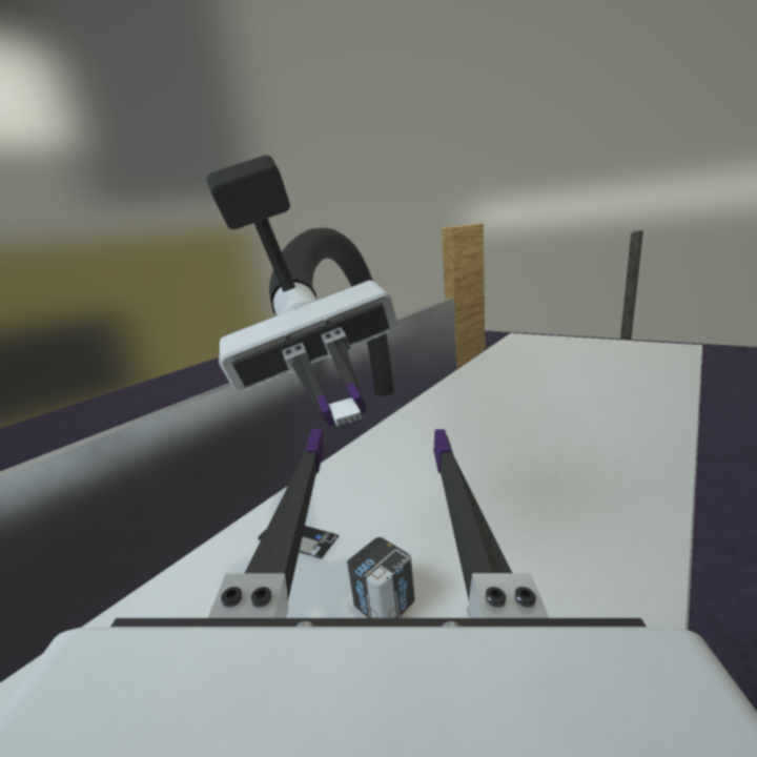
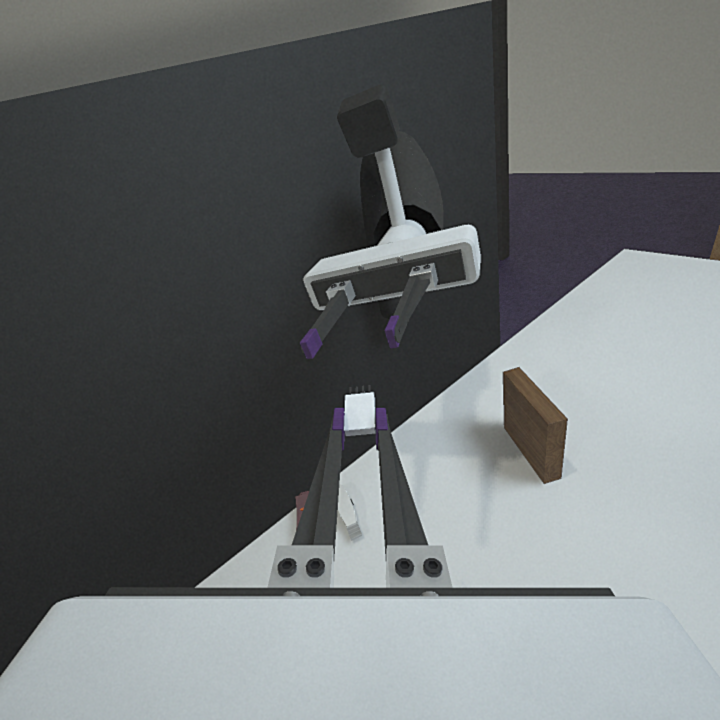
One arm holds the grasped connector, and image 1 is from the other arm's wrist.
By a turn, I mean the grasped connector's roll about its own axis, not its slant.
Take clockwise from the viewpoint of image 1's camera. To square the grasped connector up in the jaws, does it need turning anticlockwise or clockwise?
Anticlockwise
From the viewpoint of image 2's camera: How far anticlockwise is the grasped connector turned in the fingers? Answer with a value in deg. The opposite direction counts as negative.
8
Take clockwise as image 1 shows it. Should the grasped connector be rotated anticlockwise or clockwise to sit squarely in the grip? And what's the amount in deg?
Anticlockwise, 8°
